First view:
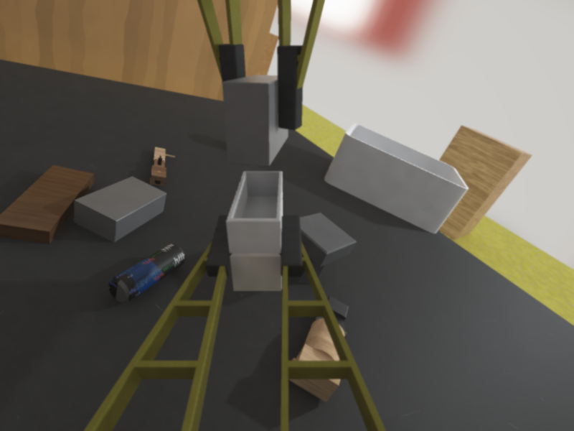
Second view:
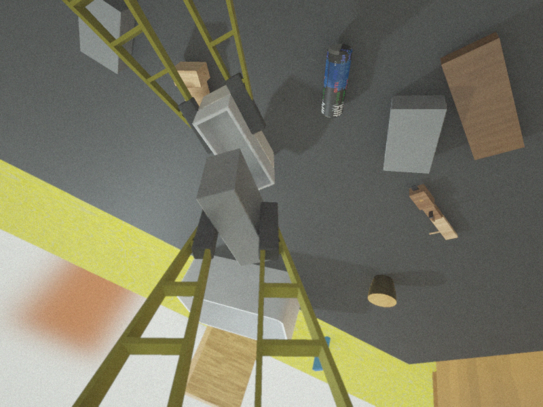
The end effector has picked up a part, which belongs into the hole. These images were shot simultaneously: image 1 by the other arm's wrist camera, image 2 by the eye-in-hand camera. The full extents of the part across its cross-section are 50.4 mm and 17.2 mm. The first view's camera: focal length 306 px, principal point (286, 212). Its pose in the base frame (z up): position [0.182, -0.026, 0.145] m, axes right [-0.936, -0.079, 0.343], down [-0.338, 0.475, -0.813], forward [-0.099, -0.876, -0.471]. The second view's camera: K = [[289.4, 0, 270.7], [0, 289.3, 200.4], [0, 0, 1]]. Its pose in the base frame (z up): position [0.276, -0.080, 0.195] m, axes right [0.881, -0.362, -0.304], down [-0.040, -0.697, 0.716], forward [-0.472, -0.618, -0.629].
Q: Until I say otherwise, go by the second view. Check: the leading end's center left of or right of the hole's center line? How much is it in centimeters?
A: 0.47 cm right
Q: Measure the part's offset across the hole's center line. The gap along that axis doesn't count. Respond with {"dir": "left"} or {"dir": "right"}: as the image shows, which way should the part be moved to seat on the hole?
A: {"dir": "left"}
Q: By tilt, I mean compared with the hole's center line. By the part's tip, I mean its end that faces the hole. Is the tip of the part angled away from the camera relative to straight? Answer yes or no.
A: no
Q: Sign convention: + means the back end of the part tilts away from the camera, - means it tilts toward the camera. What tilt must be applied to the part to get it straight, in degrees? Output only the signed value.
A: -2
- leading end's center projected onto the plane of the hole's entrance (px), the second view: (243, 171)
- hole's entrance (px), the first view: (258, 191)
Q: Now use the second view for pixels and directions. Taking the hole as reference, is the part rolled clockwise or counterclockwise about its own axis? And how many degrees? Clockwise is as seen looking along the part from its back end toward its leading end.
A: 9° clockwise
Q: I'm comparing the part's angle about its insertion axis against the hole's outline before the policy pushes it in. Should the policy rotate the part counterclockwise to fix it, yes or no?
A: Yes.
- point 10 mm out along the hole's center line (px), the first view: (257, 171)
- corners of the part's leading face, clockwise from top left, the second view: (207, 156), (239, 147), (270, 217), (243, 223)
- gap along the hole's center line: 1.74 cm
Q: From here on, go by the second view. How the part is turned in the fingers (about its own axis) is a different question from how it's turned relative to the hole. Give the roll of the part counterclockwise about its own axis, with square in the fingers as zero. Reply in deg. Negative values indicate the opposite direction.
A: 18
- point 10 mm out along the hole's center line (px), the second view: (235, 166)
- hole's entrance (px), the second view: (237, 156)
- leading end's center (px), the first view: (262, 149)
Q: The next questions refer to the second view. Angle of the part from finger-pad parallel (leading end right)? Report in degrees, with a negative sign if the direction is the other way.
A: -1
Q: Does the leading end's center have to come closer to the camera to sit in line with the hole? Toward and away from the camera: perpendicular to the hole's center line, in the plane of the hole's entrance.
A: yes
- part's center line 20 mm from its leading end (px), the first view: (261, 104)
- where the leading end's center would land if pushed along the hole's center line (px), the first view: (263, 182)
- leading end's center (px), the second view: (242, 189)
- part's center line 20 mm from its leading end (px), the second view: (239, 216)
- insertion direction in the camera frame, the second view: [-0.02, -0.66, 0.75]
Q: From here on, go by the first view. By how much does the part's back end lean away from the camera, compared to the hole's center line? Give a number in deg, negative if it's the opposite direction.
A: 1
